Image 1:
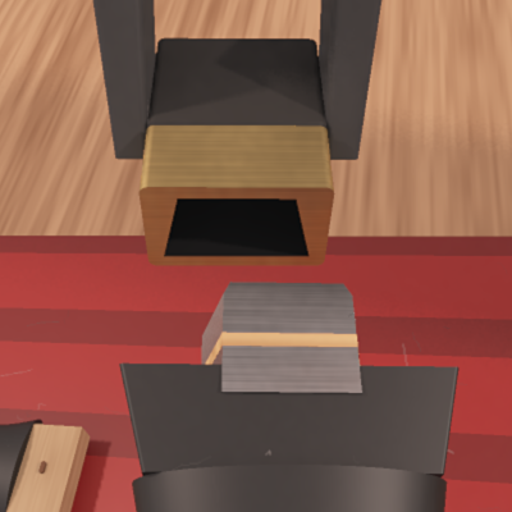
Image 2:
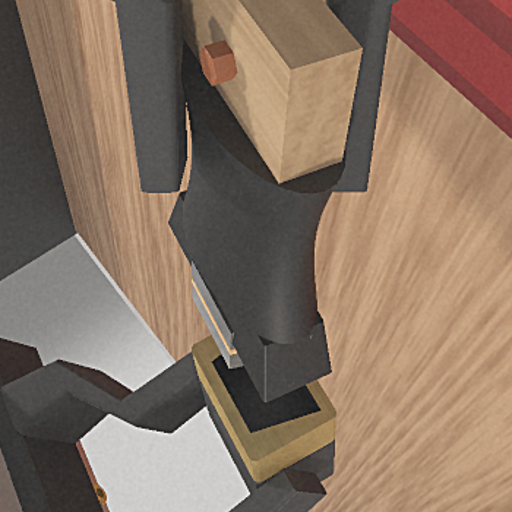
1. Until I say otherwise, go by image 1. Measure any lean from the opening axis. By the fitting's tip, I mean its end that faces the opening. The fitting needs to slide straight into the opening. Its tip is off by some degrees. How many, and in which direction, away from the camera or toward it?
7 degrees, toward the camera.

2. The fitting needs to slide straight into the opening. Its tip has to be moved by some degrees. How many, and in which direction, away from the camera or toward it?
7 degrees, away from the camera.

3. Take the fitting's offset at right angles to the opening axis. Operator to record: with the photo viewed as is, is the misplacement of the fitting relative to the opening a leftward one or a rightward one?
Rightward

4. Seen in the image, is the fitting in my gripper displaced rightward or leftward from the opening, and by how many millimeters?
Rightward, 5.7 mm

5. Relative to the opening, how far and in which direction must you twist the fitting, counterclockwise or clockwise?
Twist it 2° counterclockwise.
